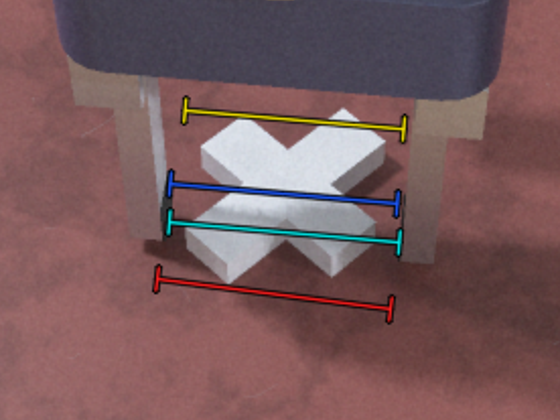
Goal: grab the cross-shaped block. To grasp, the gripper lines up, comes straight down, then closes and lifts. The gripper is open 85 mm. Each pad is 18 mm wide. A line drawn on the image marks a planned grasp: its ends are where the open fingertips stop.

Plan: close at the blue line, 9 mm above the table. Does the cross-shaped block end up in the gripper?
Yes.
